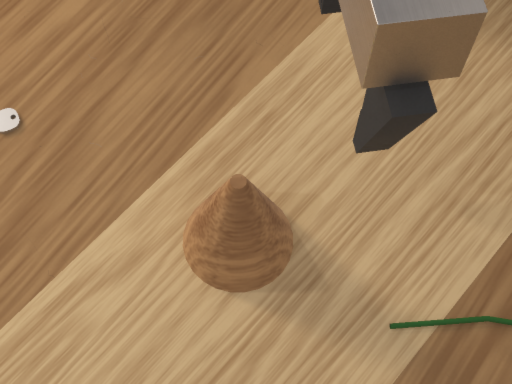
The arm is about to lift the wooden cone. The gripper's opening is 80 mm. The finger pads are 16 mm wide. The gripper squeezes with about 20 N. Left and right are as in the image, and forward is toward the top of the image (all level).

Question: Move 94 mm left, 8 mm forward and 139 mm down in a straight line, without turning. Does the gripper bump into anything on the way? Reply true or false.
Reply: true
